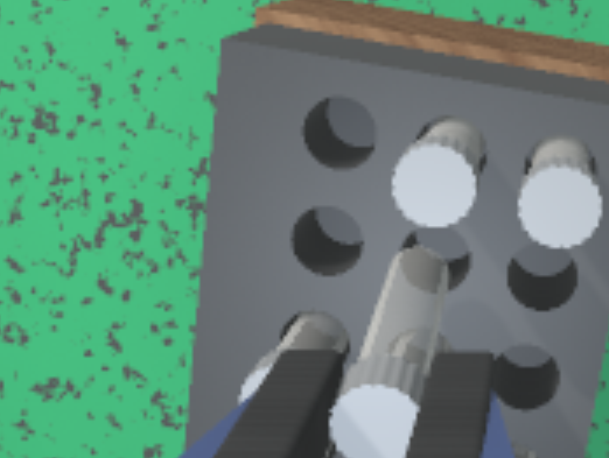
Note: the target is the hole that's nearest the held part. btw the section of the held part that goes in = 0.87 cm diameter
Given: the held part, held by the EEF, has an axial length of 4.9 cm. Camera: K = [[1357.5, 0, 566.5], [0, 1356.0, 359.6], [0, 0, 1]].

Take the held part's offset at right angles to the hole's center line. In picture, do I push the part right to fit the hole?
Yes
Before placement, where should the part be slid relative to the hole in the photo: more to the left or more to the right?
It should be slid more to the right.
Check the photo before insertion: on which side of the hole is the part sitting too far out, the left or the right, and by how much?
The left, 1.5 mm
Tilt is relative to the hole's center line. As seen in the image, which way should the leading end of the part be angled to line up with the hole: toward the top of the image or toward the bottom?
bottom
